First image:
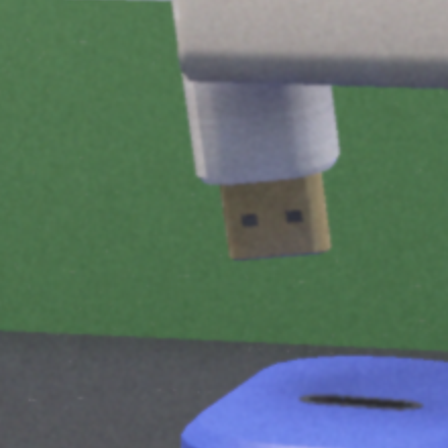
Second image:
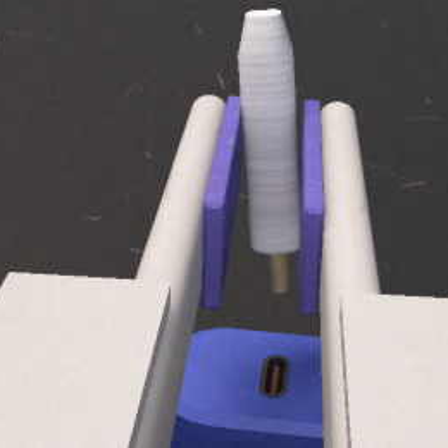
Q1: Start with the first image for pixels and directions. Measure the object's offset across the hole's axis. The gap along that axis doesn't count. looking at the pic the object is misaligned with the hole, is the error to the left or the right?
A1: to the left
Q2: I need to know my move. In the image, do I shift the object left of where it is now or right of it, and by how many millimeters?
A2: Right of it, 7 mm
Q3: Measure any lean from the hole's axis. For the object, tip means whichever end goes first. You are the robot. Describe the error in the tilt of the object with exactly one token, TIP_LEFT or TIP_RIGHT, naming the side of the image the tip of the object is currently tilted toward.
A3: TIP_RIGHT
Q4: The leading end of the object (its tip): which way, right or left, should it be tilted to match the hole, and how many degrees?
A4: Left, 8.3°
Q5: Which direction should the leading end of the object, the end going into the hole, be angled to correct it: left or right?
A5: left
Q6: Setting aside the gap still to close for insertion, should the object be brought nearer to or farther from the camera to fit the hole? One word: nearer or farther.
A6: nearer
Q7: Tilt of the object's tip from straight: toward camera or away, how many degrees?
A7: Away, 4.8°
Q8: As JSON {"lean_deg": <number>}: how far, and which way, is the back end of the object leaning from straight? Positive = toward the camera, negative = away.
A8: {"lean_deg": 4.8}
